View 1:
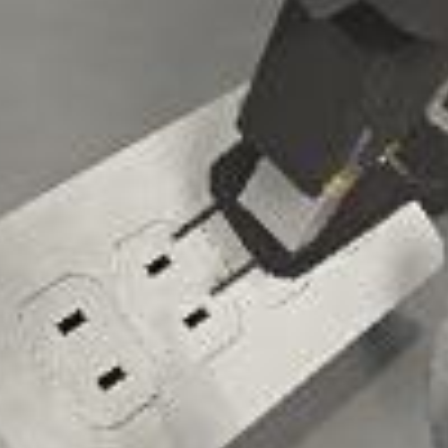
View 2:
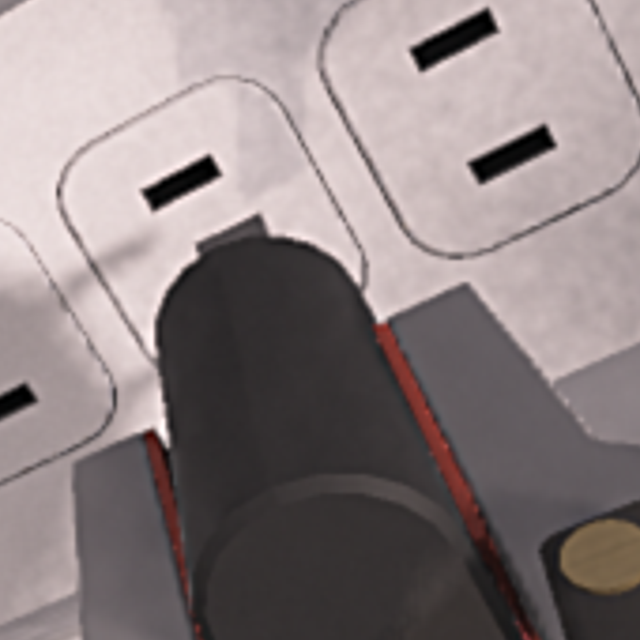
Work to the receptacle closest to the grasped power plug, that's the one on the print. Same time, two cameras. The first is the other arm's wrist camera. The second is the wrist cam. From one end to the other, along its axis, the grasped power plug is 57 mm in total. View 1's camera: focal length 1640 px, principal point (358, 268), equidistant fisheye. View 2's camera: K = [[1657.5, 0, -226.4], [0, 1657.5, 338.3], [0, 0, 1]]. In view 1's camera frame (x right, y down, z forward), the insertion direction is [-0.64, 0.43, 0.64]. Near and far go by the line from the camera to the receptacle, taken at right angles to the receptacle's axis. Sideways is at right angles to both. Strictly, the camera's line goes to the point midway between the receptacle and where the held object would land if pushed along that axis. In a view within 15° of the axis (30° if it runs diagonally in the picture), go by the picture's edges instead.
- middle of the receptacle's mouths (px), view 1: (177, 291)
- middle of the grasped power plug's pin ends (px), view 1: (200, 261)
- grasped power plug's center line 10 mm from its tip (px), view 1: (230, 238)
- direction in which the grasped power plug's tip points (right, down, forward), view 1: [-0.64, 0.43, 0.64]
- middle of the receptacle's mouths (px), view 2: (211, 236)
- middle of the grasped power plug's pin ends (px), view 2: (262, 290)
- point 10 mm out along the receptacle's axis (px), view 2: (222, 276)
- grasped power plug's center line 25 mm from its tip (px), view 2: (300, 417)
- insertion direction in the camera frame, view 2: [0.14, -0.42, 0.89]
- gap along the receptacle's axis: 12.4 mm
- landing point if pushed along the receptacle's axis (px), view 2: (246, 239)
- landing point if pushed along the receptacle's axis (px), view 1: (164, 288)
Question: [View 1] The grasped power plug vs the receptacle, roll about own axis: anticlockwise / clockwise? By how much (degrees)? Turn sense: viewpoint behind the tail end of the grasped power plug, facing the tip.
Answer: clockwise, 1°
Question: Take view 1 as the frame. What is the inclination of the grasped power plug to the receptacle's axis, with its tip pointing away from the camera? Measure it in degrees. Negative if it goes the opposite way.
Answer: 0
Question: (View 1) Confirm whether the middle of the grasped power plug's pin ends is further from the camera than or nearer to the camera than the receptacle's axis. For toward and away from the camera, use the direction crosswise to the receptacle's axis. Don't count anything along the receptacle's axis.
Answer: nearer
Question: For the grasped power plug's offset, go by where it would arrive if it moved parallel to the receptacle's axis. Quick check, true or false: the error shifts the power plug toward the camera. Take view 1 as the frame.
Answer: True
